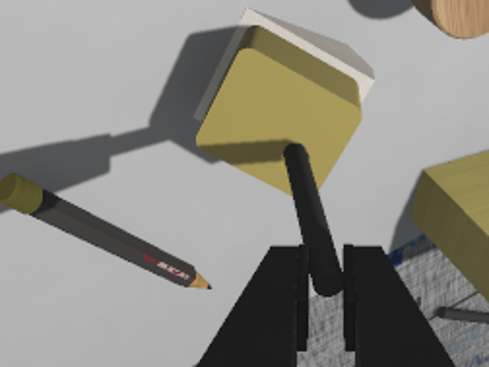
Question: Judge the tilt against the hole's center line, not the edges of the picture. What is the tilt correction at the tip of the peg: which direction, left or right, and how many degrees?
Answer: Right, 7°
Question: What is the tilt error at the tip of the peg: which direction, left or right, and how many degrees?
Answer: Left, 7°
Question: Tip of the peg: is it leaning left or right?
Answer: Left.
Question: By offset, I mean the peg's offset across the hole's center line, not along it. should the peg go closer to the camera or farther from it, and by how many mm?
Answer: farther from the camera, 3.2 mm
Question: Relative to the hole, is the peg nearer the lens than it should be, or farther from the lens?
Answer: Nearer
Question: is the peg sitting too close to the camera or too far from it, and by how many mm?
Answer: too close to the camera, 3.2 mm
